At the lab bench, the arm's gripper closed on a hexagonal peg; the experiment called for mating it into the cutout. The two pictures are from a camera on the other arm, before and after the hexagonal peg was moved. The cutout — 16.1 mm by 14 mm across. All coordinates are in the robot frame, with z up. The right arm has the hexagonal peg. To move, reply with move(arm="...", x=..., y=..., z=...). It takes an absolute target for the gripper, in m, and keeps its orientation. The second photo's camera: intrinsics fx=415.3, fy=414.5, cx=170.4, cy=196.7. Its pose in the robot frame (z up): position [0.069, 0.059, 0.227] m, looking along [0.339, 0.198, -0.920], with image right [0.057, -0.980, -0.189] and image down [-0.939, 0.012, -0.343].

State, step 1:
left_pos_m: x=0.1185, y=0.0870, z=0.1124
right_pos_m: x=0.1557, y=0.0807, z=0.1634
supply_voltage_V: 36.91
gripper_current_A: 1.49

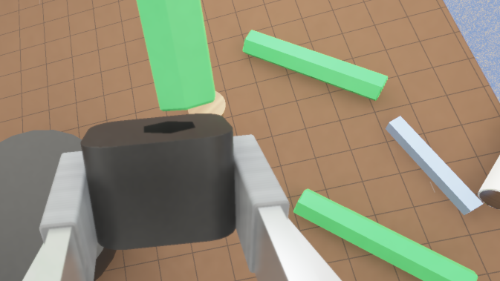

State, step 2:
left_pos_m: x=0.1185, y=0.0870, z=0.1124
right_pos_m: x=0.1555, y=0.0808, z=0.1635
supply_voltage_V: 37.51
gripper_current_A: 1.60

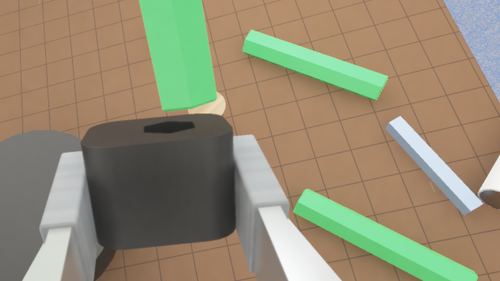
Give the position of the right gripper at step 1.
x=0.1557, y=0.0807, z=0.1634

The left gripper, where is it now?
x=0.1185, y=0.0870, z=0.1124
